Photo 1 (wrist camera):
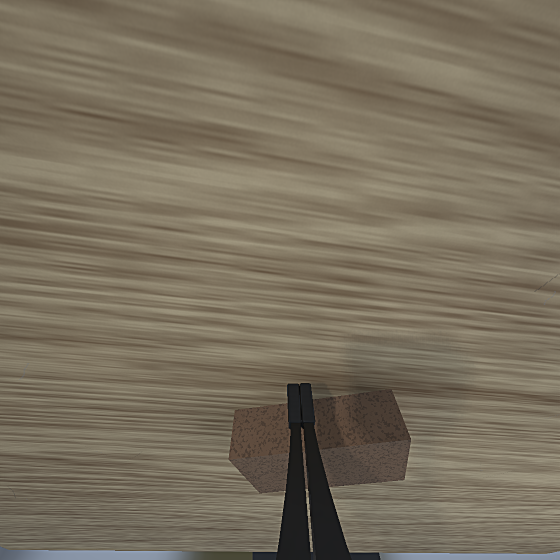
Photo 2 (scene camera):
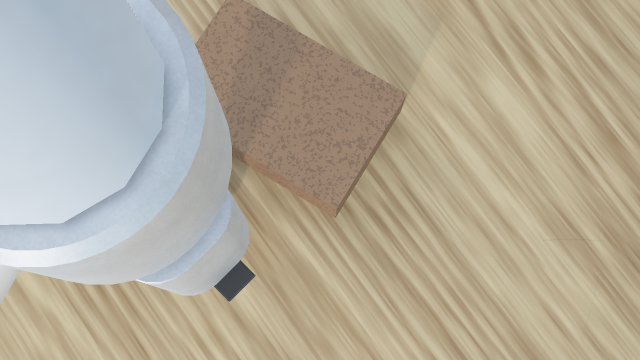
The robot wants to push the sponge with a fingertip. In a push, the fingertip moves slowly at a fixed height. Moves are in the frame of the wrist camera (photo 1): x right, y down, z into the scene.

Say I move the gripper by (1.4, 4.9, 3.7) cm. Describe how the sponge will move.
It slides along with almost no turn.

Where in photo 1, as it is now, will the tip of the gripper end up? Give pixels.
(316, 441)

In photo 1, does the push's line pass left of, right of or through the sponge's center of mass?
Through it
